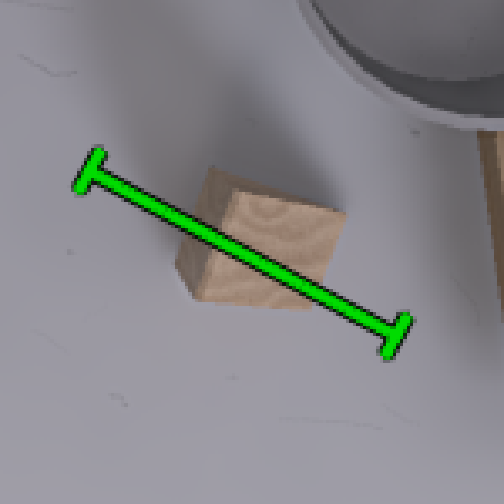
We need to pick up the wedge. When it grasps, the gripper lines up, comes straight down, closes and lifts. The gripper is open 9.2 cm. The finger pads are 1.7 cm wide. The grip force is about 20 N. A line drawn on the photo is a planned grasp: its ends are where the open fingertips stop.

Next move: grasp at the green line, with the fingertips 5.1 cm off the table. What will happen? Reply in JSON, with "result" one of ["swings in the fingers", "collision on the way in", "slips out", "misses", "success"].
{"result": "misses"}
